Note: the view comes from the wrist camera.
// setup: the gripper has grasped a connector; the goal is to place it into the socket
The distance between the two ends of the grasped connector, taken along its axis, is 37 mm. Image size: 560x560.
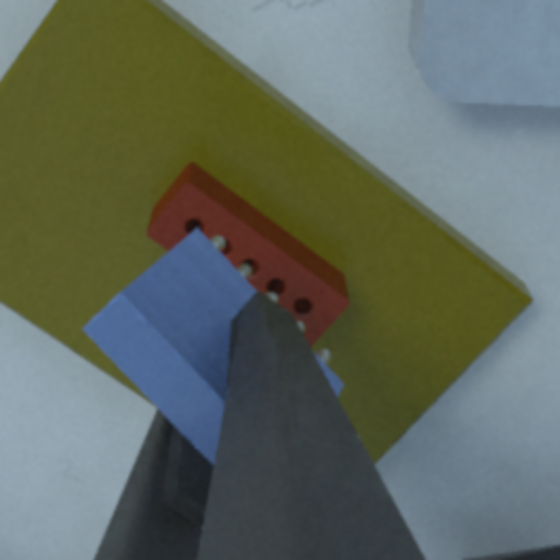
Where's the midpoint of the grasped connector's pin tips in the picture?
(271, 299)

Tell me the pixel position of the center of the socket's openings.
(249, 268)

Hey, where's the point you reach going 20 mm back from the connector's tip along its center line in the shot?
(231, 350)

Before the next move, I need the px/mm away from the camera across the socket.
6.3

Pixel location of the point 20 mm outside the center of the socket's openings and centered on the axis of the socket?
(247, 326)

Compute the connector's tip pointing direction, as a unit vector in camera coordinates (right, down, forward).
[0.23, -0.30, 0.93]

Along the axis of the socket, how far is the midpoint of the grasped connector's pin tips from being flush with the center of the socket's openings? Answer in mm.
20 mm

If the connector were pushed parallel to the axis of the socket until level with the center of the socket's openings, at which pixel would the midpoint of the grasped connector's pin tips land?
(270, 244)

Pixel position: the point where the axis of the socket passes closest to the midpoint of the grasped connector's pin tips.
(247, 326)

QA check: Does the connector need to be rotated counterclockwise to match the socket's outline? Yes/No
Yes

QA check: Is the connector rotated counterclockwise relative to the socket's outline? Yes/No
No

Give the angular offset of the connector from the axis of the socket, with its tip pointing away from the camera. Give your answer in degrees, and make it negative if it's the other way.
6

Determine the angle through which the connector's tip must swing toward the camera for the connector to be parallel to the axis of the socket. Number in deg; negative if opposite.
6

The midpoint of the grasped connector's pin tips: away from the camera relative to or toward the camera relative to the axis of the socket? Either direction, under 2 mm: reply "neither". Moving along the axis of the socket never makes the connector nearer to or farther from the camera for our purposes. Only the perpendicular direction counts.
toward

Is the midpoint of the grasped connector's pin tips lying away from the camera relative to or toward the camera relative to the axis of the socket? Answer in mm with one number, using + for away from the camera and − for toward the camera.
-4

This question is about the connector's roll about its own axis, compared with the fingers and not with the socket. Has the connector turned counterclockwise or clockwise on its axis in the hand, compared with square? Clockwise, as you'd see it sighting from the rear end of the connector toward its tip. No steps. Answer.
clockwise

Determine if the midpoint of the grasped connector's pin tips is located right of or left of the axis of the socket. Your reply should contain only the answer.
right

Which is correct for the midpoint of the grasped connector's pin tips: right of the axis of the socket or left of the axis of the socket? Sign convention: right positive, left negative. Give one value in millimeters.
3

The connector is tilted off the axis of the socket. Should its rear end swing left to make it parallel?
no

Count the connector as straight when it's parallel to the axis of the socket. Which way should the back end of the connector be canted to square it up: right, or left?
It should be canted right.

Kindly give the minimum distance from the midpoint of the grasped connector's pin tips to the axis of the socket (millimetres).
5
